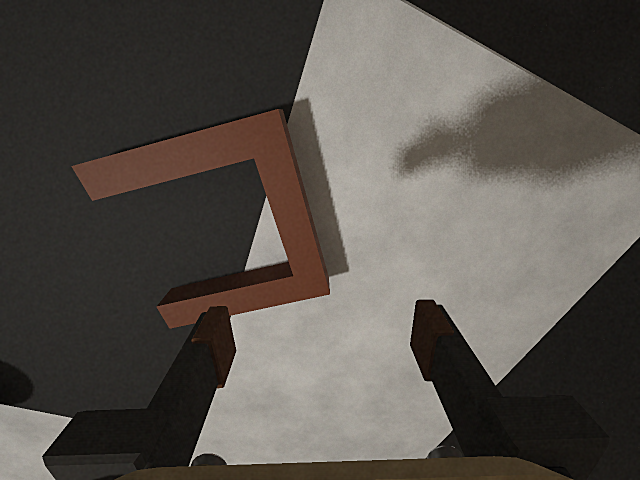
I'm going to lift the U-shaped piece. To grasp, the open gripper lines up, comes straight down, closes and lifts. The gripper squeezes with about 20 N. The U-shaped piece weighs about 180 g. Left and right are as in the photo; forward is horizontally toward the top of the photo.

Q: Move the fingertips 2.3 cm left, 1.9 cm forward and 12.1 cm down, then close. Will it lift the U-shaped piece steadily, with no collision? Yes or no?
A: Yes

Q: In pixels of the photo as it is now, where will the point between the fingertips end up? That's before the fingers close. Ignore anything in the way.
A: [286, 185]

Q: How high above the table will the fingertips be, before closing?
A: 1.0 cm

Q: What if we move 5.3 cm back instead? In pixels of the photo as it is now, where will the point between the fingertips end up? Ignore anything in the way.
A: [322, 426]

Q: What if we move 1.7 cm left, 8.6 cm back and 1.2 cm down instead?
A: [287, 445]
